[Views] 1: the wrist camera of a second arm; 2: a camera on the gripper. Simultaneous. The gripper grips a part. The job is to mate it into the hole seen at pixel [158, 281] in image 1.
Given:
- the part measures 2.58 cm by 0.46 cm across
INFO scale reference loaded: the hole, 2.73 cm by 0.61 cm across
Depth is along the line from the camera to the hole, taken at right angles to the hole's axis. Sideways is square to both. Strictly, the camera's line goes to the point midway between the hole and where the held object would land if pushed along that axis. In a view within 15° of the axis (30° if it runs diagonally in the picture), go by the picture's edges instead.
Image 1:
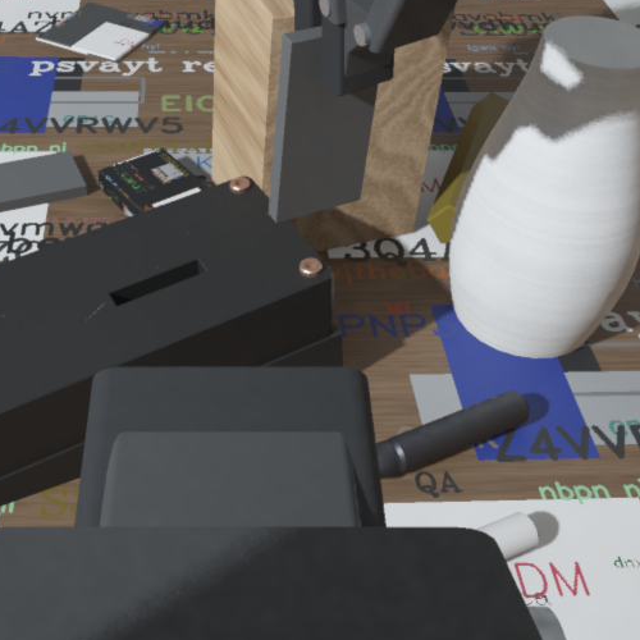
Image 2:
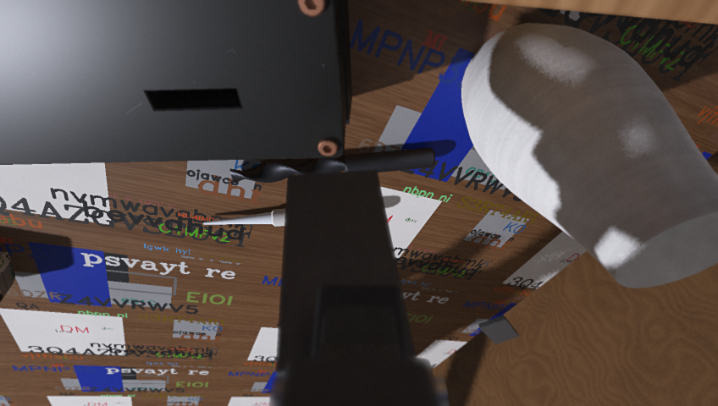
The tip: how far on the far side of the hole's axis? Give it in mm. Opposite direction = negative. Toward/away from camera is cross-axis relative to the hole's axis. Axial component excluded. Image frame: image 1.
2.5

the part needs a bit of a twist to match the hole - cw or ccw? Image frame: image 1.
ccw

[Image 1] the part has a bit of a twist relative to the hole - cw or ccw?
cw

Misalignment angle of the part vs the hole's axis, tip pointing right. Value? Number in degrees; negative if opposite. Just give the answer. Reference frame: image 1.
-6.1

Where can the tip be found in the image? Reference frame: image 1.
(314,206)

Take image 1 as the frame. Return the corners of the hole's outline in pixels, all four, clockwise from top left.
(109,291), (197,258), (206,270), (117,305)

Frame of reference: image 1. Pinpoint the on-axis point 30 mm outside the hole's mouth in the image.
(144,198)

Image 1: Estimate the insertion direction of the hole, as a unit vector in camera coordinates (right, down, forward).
[0.07, 0.73, 0.68]

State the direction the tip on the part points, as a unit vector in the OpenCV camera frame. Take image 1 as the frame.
[-0.04, 0.74, 0.67]

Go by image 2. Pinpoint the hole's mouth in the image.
(194,99)

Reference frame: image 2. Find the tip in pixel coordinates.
(333,177)

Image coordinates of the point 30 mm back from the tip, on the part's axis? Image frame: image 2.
(339,264)

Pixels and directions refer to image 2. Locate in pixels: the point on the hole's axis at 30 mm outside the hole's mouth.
(152,160)

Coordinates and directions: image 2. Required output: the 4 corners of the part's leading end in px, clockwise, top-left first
(287,175), (376,169), (376,180), (289,186)

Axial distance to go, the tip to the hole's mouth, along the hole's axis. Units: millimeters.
19.7 mm

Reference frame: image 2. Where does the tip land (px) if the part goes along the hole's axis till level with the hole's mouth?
(336,139)

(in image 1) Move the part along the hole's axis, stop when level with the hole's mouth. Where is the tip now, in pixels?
(315,260)
